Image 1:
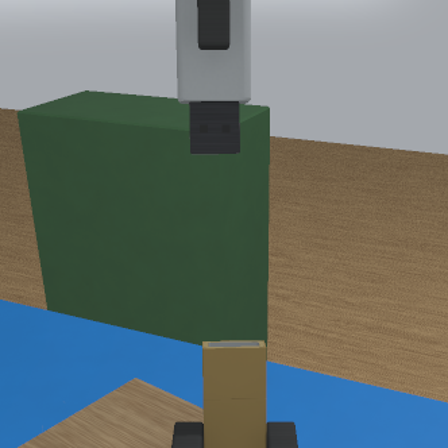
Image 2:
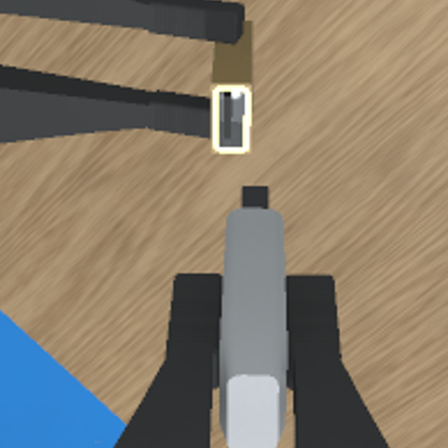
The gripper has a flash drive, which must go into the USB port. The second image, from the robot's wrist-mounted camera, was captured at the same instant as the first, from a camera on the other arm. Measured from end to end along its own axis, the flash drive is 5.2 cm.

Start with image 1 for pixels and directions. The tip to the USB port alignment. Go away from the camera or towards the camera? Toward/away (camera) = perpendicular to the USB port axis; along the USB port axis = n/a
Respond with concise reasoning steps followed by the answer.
Image 1: tip at (215, 153), USB port at (233, 344)
Image 2: tip at (254, 216), USB port at (231, 119)
Let g be the gap along the axis, d the offset away from image 1's camera, and s the offset to the right in image 1
s ≈ -4.1 mm
In image 1 it looks 46.4 mm out along the axis: 0.98 g + 0.22 d = 46.4
In image 2 it looks 4.8 mm across the axis (right is positive): 1.0 d + 0.03 s = 4.8
Solving: g = 46.2 mm, d = 4.9 mm
=> towards
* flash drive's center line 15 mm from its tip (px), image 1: (214, 89)
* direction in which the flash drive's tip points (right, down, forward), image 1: [0.01, 0.98, 0.22]
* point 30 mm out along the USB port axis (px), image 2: (227, 190)
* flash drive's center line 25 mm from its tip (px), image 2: (254, 299)
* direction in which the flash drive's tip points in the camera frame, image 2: [-0.02, -0.47, 0.88]
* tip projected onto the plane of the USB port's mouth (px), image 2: (256, 101)
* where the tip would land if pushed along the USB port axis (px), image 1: (217, 340)
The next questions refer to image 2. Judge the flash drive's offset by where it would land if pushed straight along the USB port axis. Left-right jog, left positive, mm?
4.9 mm
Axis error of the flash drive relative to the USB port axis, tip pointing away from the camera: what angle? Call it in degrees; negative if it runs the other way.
0
